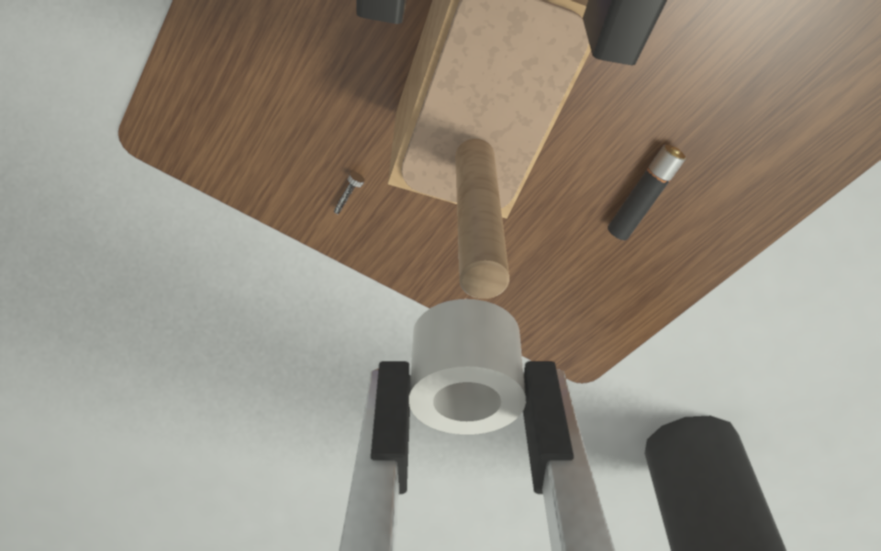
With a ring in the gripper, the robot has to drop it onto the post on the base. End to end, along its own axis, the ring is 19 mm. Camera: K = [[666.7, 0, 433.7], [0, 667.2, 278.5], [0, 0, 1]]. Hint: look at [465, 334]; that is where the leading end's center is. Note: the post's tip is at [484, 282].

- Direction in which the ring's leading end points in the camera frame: [0.02, -0.70, 0.71]
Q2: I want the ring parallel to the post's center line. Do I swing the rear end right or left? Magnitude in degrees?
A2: 1 degree right
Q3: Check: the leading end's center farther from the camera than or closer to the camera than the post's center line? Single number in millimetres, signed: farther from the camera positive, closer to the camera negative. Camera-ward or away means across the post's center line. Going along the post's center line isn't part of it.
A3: 2.6
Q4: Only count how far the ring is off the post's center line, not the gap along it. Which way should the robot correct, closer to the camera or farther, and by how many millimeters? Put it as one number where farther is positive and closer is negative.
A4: -2.6 mm
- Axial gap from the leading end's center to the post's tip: 15.6 mm
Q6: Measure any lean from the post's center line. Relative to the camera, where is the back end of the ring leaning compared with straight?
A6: Away from the camera
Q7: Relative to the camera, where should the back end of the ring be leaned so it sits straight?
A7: Toward the camera
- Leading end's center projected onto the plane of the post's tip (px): [464, 290]
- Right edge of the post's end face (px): [506, 280]
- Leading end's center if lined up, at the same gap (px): [487, 325]
